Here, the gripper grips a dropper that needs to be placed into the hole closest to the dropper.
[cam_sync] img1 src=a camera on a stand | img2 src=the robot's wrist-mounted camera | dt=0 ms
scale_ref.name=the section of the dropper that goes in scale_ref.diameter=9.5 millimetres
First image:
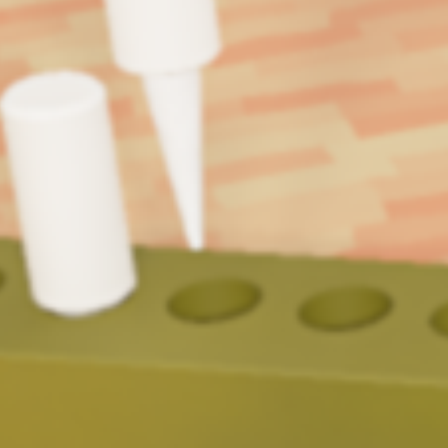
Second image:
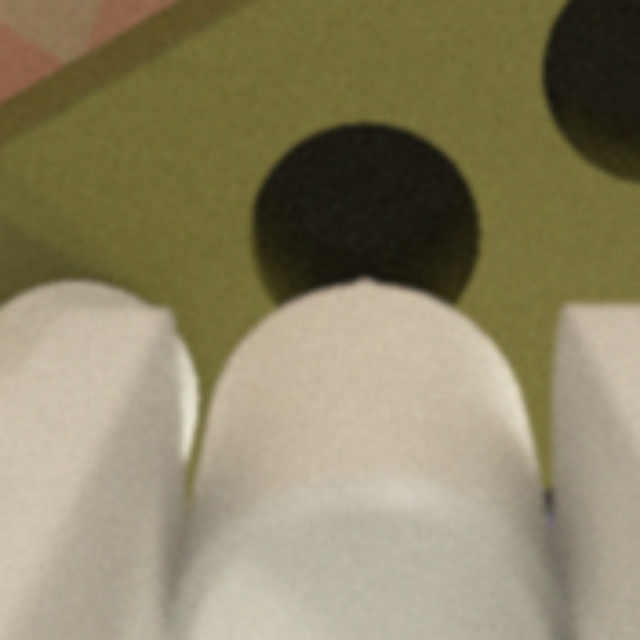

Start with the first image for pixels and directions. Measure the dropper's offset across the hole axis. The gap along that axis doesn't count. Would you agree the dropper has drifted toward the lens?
Yes

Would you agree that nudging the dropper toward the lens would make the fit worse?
Yes

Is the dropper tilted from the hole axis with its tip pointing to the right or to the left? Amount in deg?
0°

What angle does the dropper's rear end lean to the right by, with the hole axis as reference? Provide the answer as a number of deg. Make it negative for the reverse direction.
0
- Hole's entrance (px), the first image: (214, 300)
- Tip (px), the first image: (197, 246)
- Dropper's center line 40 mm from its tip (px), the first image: (162, 18)
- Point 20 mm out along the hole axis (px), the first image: (197, 190)
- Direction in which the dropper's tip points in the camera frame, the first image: [0.03, 0.88, 0.47]
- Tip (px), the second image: (364, 294)
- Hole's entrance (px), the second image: (364, 235)
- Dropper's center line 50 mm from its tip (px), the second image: (367, 530)
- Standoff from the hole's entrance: 10.7 mm
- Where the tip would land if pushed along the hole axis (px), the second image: (364, 260)
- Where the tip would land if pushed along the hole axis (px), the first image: (206, 304)

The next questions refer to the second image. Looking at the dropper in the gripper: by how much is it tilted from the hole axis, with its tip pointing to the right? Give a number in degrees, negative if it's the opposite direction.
0
